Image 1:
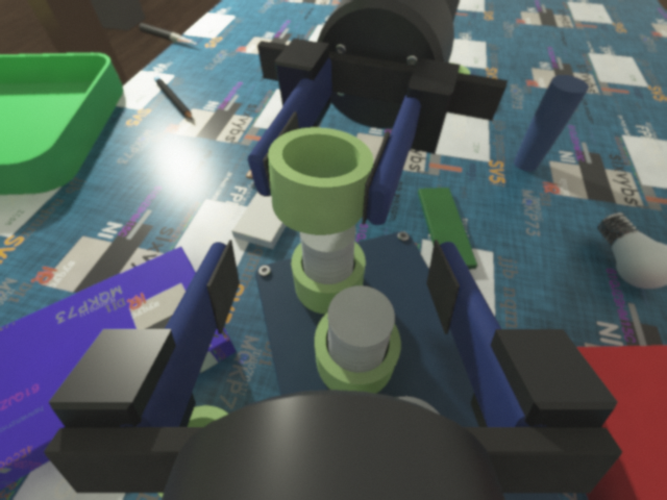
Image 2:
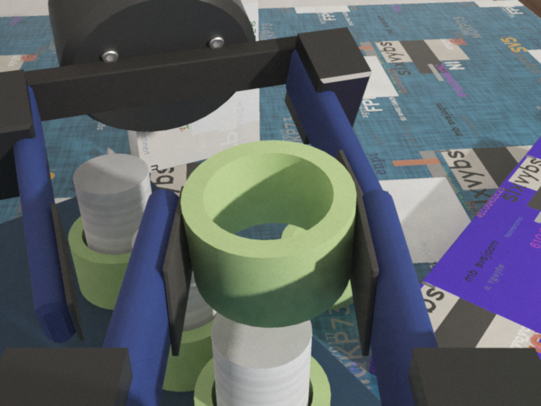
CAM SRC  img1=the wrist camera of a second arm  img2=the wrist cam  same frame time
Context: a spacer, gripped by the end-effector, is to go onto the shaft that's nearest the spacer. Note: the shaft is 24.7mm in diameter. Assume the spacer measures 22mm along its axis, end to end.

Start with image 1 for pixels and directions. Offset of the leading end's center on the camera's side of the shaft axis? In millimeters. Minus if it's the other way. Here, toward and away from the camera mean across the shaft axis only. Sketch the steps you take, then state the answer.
Image 1: leading end at [318, 202], shaft at [327, 229]
Image 2: leading end at [272, 264], shaft at [261, 328]
Let g be the gap along the axis, d the offset away from image 1's camera, and s the offset to the right in image 1
s ≈ -3.5 mm
In image 1 it looks 10.5 mm out along the axis: 0.64 g + 0.76 d + 0.01 s = 10.5
In image 2 it looks 14.6 mm out along the axis: 0.68 g - 0.69 d - 0.26 s = 14.6
Solving: g = 18.4 mm, d = -1.7 mm
Answer: 1.7

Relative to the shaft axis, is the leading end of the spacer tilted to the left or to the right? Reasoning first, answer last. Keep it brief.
Leading end at [318, 202]
20 mm back along its center line: [321, 159]
If it were straight, that would be at [316, 162]
The difference has a component of 4.6 px to the right
At about 2.85 px/mm, that's 4.6 / 2.85 = 1.6 mm
Its upper end leans asin(1.6 / 20) = 5° that way, so its leading end points to the left
Answer: left

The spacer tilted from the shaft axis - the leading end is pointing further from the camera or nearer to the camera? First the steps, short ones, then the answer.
If it were straight, the spacer would be seen about 44° from end-on
It's seen about 50° from end-on
Its upper end leans 50 - 44 = 6° further from the camera, so its leading end points nearer to the camera
Answer: nearer
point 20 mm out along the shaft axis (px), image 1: [327, 196]
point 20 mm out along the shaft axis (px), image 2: [260, 267]
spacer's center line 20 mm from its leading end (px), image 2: [268, 200]
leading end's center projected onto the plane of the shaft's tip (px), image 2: [272, 319]
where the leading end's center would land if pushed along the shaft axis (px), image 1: [319, 232]

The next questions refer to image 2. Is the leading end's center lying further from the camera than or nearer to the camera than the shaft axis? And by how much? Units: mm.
further, 2.9 mm

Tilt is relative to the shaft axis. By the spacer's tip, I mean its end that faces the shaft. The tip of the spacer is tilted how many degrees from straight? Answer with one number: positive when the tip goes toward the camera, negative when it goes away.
-7°

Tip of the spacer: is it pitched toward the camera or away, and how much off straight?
Away, 7°

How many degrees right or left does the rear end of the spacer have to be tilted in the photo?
2° right.

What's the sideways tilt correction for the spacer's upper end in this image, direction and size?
Right, 2°
